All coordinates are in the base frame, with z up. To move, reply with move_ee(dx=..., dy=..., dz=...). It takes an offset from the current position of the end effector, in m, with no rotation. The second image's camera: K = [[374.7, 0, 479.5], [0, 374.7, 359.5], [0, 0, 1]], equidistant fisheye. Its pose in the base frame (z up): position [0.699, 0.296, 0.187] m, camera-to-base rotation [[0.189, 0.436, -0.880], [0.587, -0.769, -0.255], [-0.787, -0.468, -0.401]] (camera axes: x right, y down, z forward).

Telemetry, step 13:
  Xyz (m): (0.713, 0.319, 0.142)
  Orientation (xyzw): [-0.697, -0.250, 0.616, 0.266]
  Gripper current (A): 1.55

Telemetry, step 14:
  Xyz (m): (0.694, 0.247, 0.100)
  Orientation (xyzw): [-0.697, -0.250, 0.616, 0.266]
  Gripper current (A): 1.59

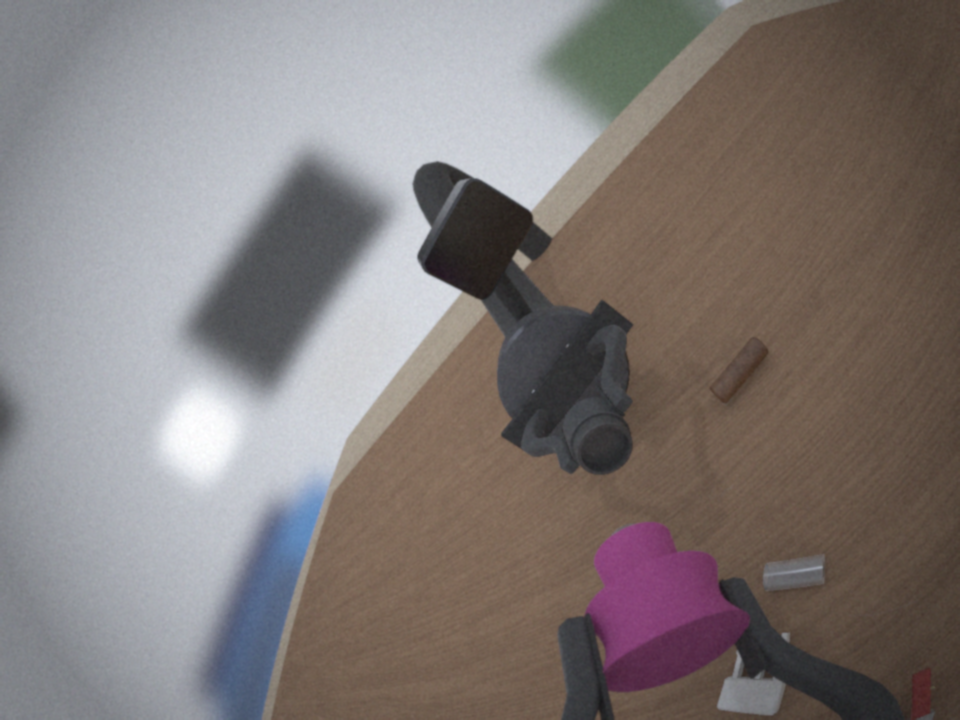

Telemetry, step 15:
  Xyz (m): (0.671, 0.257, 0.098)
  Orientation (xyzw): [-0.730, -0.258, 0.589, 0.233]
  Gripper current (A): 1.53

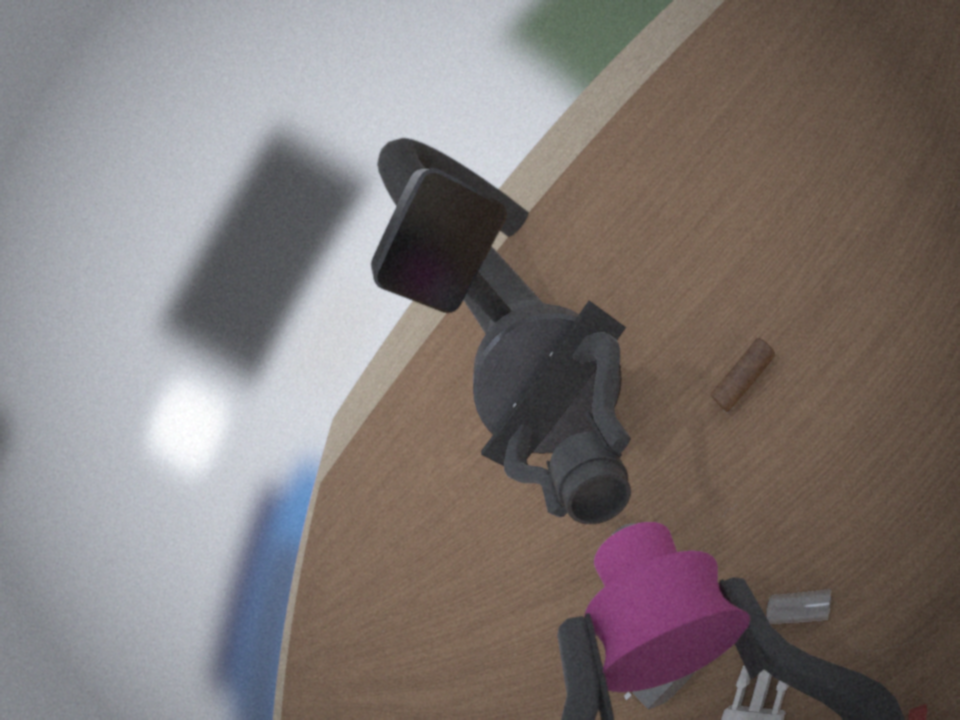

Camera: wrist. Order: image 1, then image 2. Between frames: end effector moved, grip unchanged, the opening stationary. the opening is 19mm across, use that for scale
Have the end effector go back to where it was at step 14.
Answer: move_ee(dx=0.023, dy=-0.010, dz=0.002)
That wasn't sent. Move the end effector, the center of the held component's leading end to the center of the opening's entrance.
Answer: move_ee(dx=-0.018, dy=-0.002, dz=-0.001)
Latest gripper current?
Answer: 1.53 A
